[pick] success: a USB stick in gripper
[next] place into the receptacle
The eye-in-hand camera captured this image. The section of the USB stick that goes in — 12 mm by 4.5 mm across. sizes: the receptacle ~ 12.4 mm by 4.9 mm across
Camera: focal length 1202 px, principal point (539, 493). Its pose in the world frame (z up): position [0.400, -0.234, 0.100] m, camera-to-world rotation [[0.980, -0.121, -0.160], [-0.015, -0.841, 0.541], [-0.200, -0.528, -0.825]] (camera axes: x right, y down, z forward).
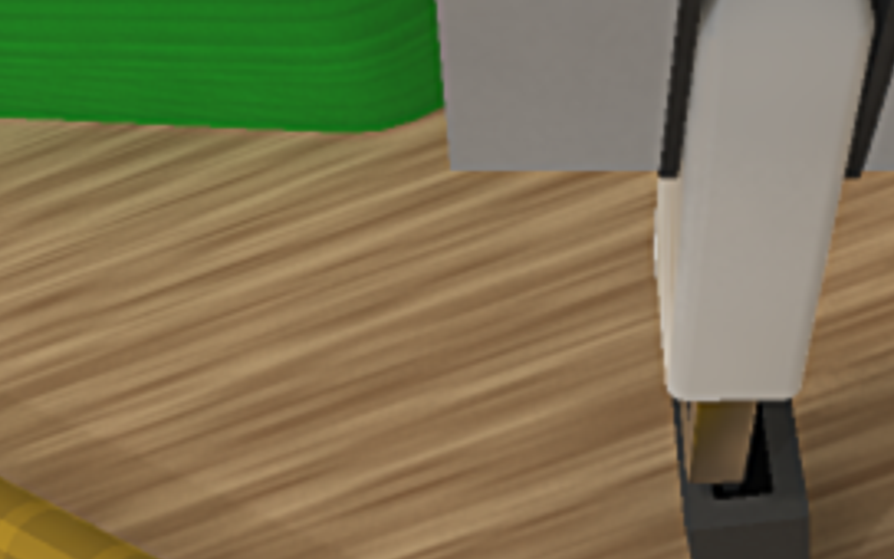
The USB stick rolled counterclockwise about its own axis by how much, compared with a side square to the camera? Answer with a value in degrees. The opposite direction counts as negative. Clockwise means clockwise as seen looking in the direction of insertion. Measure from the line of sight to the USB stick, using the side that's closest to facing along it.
10
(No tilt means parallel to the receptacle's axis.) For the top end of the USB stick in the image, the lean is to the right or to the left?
right
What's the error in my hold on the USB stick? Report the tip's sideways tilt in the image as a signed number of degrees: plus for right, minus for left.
-10°
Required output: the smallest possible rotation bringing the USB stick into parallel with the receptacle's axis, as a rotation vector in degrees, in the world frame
[7, -10, 0]
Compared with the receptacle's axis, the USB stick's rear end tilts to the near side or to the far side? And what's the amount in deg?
7° to the far side
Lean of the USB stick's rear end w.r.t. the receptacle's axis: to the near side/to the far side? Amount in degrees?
7° to the far side
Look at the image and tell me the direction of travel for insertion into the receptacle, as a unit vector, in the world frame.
[0.00, 0.00, -1.00]
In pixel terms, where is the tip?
(709, 428)
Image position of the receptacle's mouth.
(735, 434)
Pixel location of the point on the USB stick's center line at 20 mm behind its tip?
(733, 232)
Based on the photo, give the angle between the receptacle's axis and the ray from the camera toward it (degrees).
35
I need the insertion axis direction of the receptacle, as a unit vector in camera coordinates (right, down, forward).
[0.20, 0.53, 0.83]
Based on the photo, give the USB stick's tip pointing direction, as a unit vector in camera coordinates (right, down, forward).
[0.02, 0.64, 0.77]
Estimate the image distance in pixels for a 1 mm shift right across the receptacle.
12.2
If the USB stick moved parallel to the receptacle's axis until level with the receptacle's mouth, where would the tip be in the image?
(710, 437)
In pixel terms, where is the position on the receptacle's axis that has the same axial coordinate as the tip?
(734, 425)
